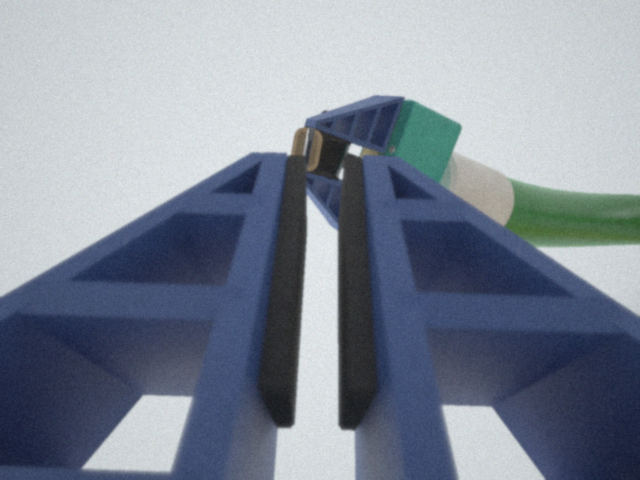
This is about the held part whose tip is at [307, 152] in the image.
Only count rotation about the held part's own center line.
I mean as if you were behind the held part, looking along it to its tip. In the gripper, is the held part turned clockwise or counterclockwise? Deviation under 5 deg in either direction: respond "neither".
clockwise

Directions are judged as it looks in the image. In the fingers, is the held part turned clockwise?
no

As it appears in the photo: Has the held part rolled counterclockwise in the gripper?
yes

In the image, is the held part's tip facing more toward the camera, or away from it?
toward

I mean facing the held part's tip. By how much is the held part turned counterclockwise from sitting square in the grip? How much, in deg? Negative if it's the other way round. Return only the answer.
7
